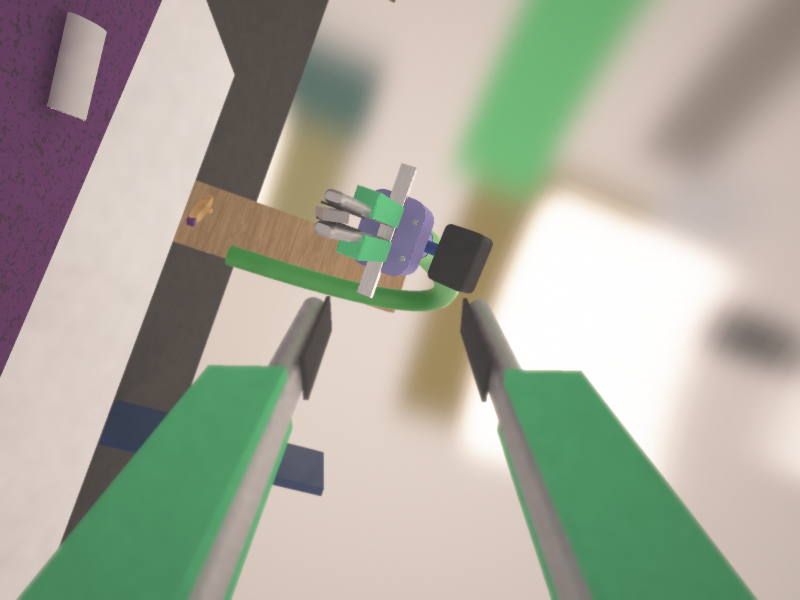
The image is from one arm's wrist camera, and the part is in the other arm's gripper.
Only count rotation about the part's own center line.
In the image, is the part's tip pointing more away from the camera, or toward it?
toward
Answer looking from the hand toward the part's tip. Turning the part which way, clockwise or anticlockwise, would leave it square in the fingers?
anticlockwise
